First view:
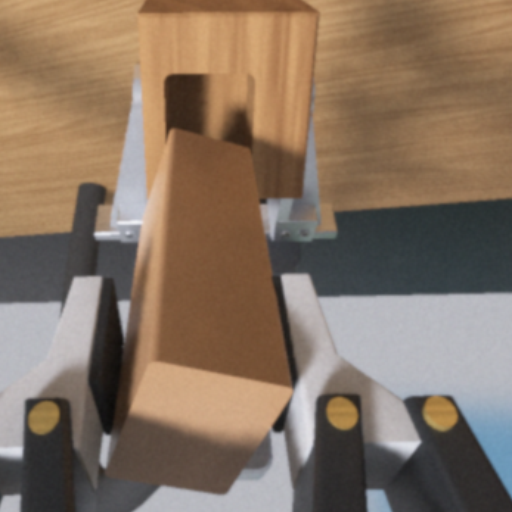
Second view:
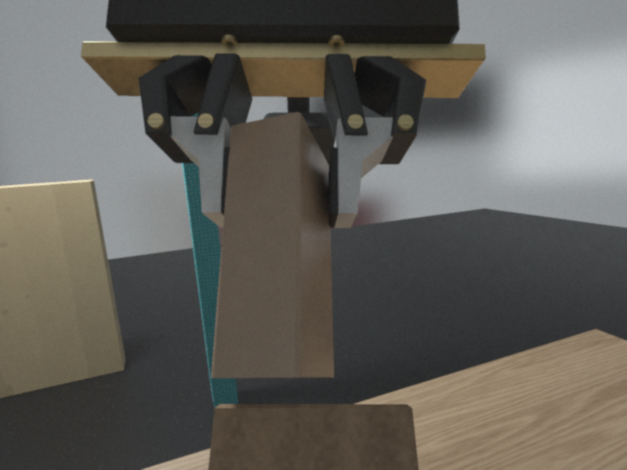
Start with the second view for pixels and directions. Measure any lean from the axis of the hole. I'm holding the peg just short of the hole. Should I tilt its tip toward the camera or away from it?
Toward the camera.

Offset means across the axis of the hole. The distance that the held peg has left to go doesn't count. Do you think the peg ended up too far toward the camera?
Yes

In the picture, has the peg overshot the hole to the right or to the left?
It has overshot to the left.
